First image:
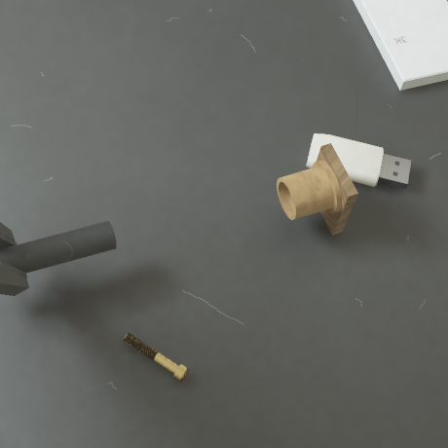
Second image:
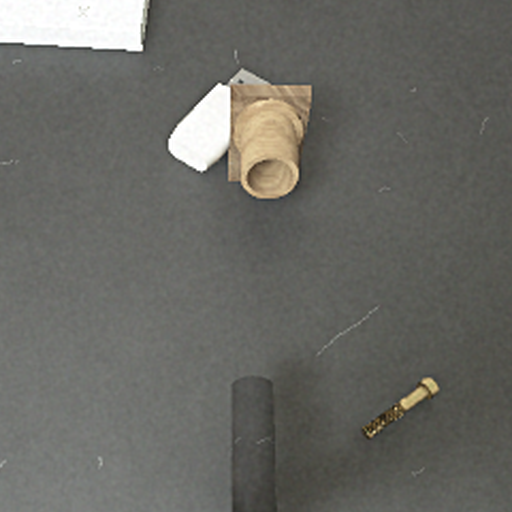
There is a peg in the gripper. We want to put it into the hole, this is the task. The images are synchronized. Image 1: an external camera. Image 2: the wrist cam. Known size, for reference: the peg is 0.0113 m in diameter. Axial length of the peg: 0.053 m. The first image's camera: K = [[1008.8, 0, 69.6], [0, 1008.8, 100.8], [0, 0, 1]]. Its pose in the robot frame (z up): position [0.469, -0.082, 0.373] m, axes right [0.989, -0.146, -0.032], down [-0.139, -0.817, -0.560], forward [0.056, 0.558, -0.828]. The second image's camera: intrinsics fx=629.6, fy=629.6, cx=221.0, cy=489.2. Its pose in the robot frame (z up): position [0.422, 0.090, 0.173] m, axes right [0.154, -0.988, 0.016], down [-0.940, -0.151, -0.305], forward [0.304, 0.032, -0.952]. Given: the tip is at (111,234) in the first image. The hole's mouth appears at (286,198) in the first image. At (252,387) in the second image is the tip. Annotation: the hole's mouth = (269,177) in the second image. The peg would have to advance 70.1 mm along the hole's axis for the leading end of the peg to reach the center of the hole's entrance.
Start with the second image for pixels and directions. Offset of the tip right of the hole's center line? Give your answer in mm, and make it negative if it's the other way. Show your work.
Tip at (252,387), hole at (269,177)
Gap along the axis ≈ 70.1 mm
Pushed straight in, it lands at (247,176)
Its miss has a component of 21.9 px left
Scale that way ≈ 3.33 px/mm
Offset = 21.9 / 3.33 = 6.6 mm
Final answer: -6.6
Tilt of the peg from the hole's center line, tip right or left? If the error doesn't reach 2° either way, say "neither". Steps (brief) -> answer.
Tip at (252,387)
30 mm back along its center line: (254,492)
If it were straight, that would be at (254,494)
The difference has a component of 0.0 px left
At about 3.99 px/mm, that's 0.0 / 3.99 = 0.0 mm
Its rear end leans asin(0.0 / 30) = 0° that way
Final answer: neither
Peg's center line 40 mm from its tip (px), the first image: (11,261)
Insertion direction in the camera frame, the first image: [0.95, -0.27, 0.14]
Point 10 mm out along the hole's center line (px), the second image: (270,204)
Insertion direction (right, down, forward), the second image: [0.00, -0.95, 0.30]
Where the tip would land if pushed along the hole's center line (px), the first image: (279,184)
